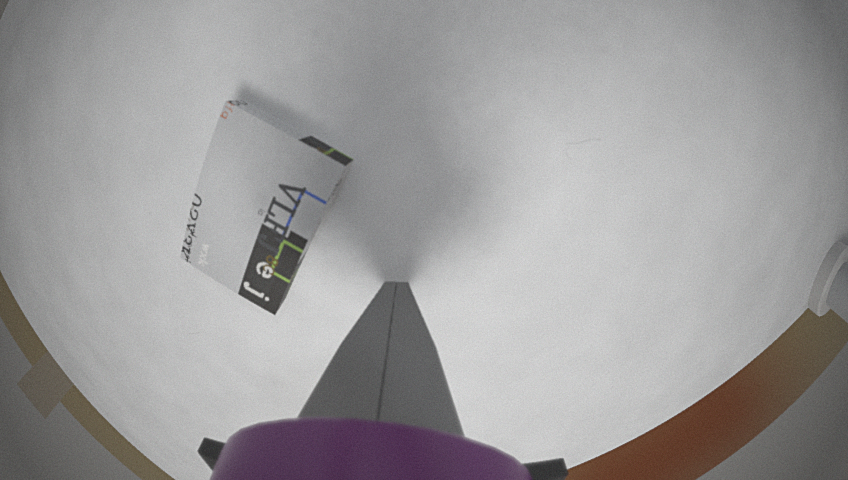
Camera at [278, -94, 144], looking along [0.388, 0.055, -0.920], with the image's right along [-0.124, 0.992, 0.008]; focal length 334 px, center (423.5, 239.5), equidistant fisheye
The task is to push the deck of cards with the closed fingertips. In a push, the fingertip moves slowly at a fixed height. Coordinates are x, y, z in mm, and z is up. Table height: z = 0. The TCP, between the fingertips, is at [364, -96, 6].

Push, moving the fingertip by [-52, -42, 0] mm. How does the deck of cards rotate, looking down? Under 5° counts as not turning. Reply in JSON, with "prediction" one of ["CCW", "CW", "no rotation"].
{"prediction": "CCW"}
